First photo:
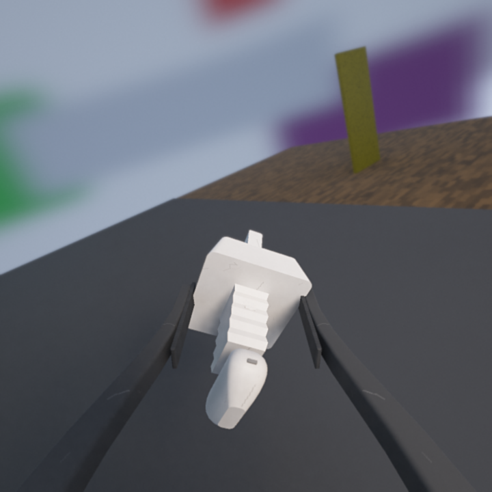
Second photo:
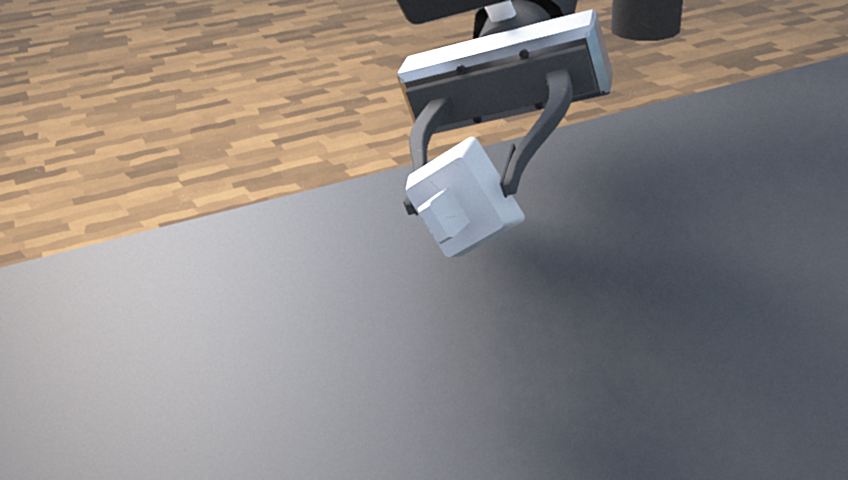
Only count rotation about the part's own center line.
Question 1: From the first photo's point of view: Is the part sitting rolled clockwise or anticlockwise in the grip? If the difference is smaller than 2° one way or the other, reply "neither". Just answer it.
clockwise
